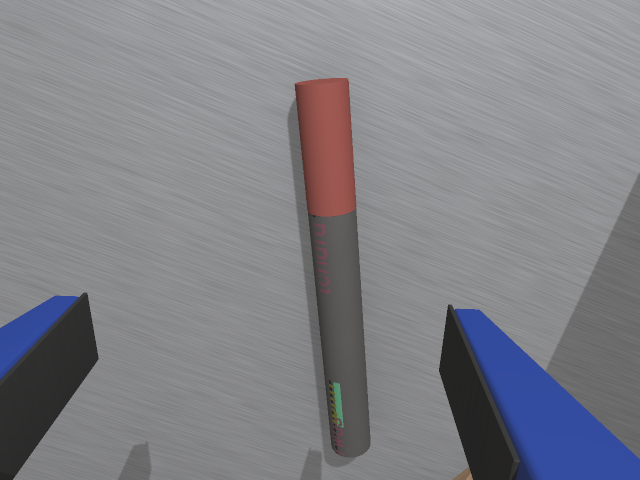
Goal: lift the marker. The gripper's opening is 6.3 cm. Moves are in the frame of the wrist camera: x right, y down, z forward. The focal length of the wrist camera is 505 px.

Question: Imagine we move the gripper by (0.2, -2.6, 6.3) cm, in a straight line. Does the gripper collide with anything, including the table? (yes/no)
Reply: no

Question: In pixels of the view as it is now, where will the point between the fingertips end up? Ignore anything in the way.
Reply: (294, 208)

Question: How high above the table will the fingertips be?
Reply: 1.9 cm
